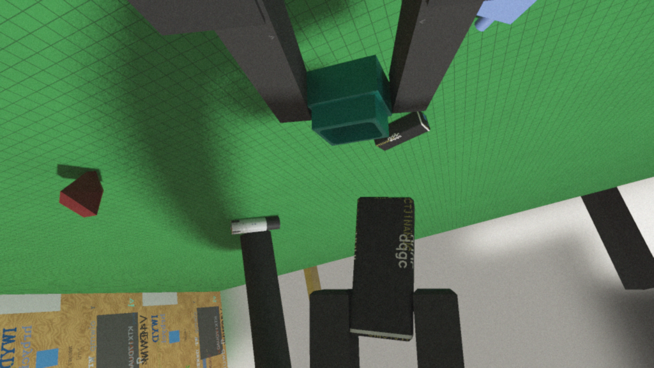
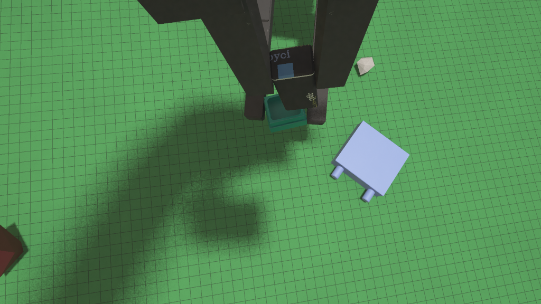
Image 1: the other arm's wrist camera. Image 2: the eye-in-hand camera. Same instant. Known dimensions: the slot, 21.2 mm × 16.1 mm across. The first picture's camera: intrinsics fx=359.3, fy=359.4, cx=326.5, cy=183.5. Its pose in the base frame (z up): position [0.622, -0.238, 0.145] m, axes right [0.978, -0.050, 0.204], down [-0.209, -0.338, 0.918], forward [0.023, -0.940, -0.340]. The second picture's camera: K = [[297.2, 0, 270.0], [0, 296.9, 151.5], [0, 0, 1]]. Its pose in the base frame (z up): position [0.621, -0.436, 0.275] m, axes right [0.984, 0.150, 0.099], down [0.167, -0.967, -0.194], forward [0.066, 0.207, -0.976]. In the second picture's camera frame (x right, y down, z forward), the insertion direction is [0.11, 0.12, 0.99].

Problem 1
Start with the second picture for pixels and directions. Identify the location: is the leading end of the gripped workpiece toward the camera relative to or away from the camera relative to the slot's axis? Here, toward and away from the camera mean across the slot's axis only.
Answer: toward
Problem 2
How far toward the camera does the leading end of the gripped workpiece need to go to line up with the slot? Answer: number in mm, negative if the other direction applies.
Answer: -4.1
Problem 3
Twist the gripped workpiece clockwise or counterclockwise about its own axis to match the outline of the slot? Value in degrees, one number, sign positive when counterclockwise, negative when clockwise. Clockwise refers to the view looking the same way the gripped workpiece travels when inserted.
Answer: 8
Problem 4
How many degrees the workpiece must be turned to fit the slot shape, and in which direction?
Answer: 8° counterclockwise
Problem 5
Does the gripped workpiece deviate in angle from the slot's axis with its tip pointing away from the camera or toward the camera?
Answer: toward
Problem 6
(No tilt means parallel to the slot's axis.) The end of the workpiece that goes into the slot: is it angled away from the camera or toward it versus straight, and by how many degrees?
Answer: Toward the camera, 4°
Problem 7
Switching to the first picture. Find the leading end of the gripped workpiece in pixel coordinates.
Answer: [386, 201]
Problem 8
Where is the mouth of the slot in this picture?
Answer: [351, 133]
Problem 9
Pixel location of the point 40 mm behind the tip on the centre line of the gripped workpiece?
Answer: [382, 317]
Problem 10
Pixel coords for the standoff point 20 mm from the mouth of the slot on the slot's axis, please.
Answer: [353, 184]
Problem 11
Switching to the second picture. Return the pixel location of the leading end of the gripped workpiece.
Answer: [300, 97]
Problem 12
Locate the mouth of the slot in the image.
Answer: [283, 106]
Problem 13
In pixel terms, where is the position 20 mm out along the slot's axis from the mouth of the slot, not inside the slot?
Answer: [281, 97]
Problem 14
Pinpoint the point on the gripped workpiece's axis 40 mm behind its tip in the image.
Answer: [292, 67]
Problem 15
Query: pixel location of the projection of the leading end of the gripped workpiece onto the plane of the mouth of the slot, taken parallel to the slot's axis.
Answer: [301, 109]
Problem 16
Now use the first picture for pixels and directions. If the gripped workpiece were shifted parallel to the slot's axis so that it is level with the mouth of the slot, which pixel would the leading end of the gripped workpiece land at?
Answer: [382, 133]
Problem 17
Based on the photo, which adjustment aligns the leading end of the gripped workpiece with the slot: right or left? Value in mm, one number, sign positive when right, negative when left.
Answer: -11.9
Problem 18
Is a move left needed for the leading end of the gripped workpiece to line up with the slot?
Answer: yes
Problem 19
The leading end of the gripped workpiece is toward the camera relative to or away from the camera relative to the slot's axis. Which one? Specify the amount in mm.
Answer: away, 1.9 mm
